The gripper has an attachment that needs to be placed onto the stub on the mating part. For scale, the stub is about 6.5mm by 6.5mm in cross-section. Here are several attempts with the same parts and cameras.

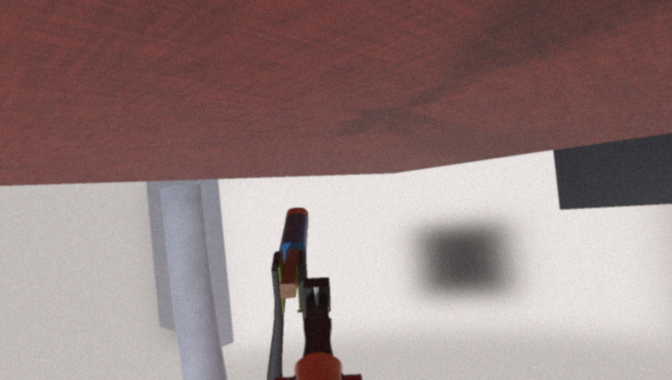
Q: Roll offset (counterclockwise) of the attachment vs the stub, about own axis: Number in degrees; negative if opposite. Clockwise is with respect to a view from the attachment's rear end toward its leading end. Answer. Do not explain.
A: -0.4
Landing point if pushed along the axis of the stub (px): (316,288)
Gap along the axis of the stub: 0.0004 m

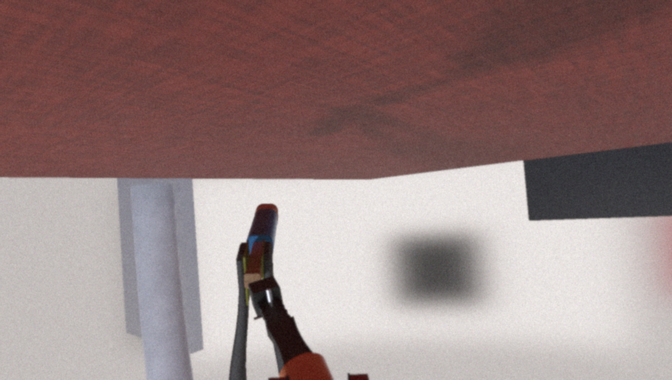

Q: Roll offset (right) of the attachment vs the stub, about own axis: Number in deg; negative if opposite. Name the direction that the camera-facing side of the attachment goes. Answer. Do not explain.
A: -8.4
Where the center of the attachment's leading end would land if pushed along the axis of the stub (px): (264,283)
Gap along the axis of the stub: 0.0062 m
